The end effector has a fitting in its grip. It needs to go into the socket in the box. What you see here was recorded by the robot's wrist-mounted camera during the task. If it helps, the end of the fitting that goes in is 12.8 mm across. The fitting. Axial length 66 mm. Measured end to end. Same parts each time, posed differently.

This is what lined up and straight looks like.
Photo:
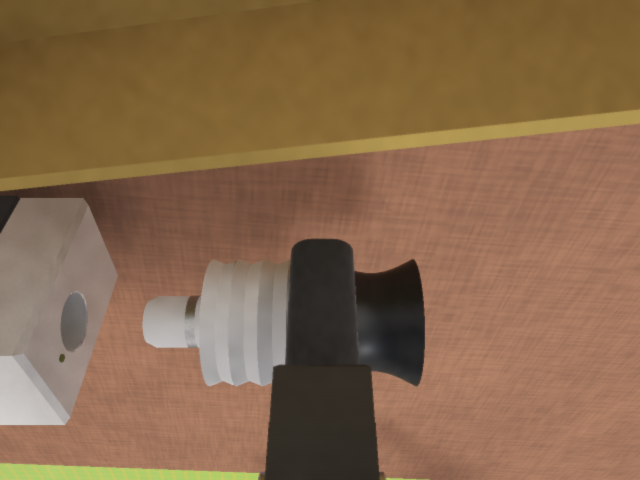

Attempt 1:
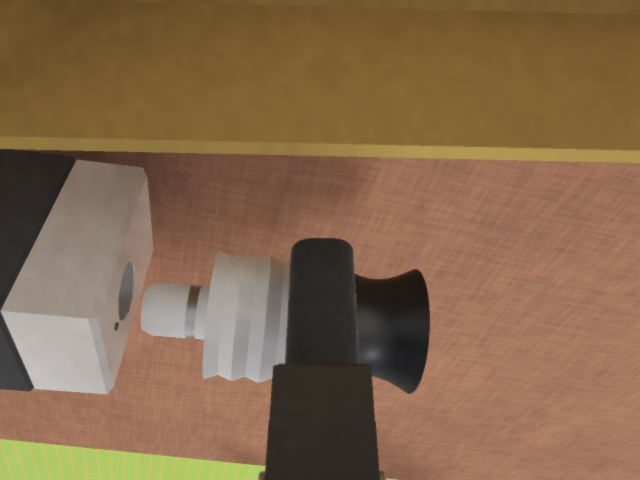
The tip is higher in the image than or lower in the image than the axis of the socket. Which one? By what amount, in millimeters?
4 mm lower
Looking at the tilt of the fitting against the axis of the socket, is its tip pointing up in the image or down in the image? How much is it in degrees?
1° down
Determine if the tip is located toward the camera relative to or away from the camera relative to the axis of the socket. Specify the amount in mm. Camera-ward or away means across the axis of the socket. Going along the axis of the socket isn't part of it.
2 mm toward
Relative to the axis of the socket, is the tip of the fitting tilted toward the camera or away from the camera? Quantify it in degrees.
1° away
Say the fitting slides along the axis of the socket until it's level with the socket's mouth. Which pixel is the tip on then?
(122,305)
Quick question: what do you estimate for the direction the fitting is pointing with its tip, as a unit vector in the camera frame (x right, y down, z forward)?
[-0.99, -0.10, -0.11]

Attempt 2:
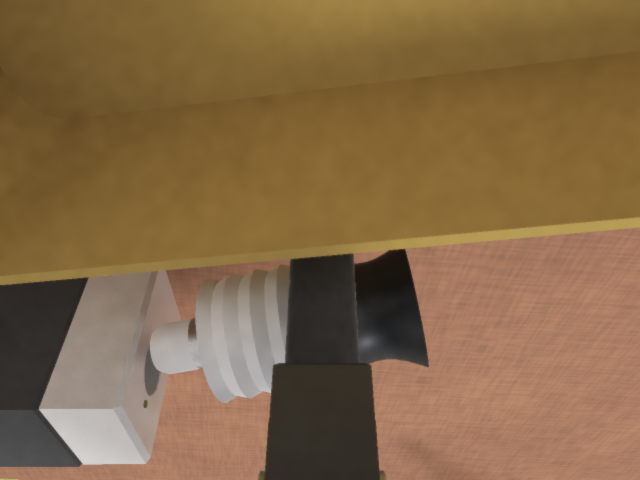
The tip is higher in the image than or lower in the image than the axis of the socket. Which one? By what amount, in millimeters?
4 mm higher
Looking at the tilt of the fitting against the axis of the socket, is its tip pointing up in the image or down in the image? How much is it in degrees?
10° down
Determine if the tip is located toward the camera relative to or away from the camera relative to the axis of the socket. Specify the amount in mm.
9 mm toward
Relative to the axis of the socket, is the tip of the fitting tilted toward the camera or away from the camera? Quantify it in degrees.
8° away
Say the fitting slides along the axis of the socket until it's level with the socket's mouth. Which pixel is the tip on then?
(143,350)
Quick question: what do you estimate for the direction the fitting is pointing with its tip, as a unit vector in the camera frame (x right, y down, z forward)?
[-0.98, 0.20, 0.09]

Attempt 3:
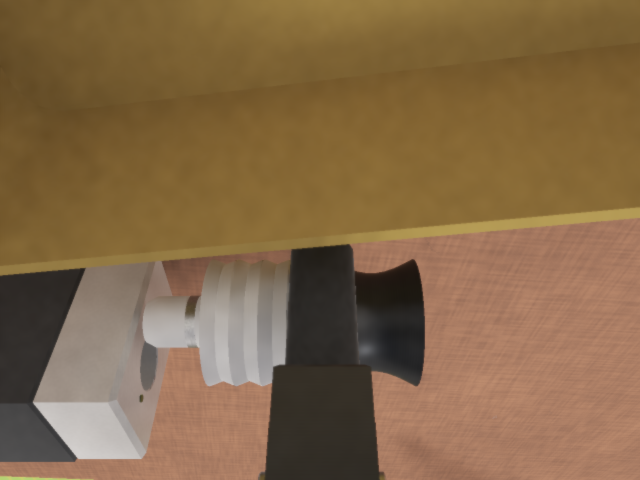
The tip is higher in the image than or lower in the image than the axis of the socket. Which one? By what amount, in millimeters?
10 mm higher
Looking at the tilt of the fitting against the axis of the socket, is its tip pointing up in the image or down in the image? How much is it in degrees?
0°
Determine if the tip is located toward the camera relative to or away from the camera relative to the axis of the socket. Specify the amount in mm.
12 mm toward
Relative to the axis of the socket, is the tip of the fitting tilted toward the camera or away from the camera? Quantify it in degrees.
0°
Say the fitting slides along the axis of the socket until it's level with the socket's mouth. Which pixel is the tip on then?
(136,321)
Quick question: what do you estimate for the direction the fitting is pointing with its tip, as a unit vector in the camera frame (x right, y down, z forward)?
[-1.00, 0.00, 0.00]

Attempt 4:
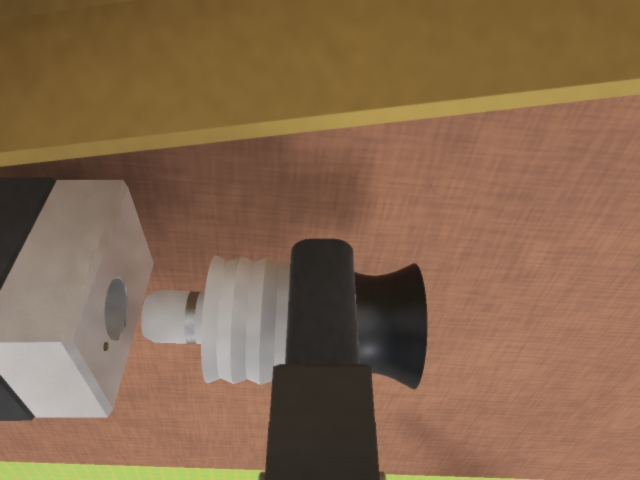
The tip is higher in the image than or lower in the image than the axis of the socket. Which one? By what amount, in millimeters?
2 mm lower
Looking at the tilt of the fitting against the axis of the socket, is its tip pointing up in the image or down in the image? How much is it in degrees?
2° up
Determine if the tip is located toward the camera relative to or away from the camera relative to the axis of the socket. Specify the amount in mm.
5 mm away
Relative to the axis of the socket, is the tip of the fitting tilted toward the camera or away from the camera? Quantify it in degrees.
3° toward
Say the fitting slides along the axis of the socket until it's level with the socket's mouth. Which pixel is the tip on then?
(124,315)
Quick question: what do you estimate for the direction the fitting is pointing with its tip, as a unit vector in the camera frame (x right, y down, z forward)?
[-1.00, -0.04, -0.05]

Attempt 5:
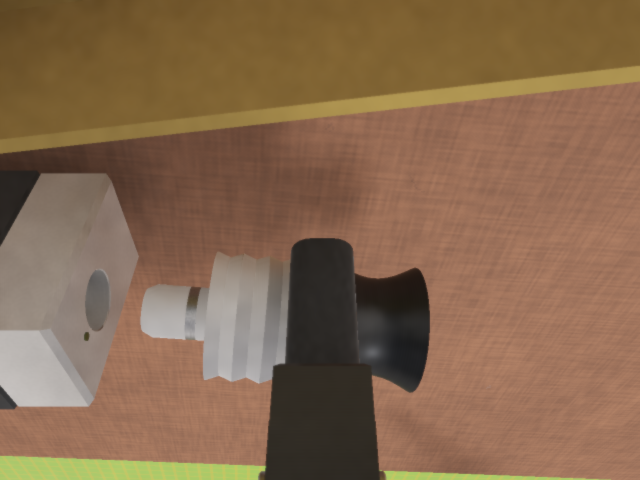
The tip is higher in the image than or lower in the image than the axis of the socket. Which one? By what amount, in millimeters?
2 mm lower
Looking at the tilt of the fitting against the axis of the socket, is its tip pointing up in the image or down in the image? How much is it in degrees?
4° up
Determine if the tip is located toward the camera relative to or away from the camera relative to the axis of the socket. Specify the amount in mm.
1 mm away
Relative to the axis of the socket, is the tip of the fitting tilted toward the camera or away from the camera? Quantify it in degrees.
7° toward
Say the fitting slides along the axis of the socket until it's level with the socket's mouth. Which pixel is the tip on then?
(99,309)
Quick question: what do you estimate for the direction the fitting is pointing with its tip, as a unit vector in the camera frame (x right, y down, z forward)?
[-0.99, -0.09, -0.10]

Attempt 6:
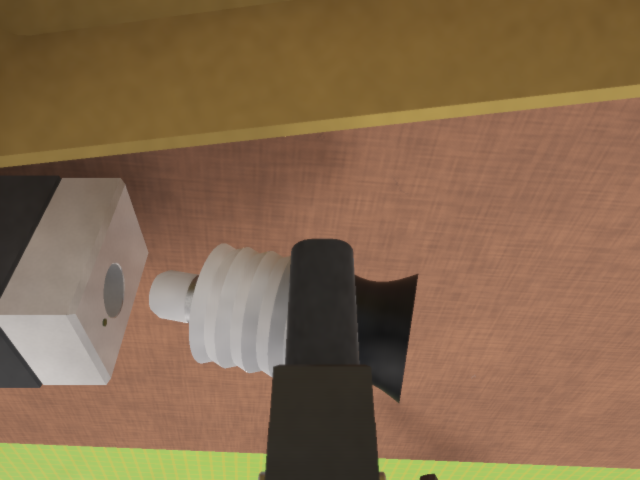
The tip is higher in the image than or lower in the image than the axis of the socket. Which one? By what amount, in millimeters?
1 mm lower
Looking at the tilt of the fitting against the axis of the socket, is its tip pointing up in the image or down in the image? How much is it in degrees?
9° up
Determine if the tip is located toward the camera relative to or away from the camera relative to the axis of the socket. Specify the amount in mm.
4 mm toward
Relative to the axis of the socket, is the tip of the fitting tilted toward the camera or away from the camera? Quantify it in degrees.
9° away
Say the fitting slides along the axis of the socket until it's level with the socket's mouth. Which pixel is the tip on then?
(109,292)
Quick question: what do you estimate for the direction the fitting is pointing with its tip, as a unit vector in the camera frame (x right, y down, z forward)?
[-0.97, -0.14, 0.18]

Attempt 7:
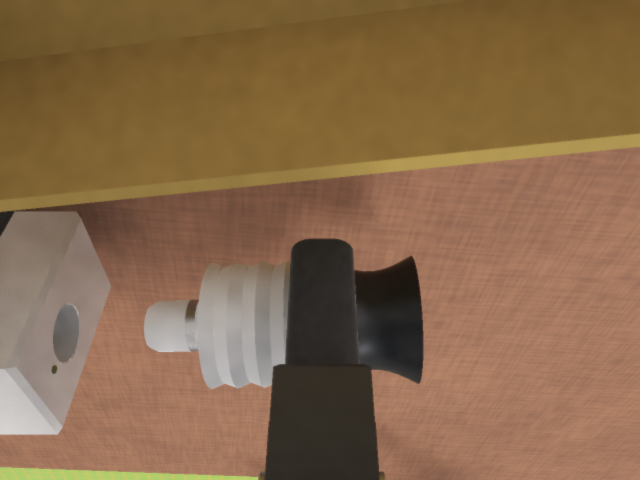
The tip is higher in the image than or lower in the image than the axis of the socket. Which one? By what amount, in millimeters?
2 mm higher
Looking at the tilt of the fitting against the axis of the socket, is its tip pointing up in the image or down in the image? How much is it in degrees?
2° down
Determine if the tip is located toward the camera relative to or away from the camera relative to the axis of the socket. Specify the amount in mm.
2 mm toward
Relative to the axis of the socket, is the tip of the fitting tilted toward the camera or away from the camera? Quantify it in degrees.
2° away
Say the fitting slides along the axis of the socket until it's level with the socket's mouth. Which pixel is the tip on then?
(65,326)
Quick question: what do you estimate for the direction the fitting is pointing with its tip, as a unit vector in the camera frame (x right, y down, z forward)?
[-1.00, 0.04, 0.04]
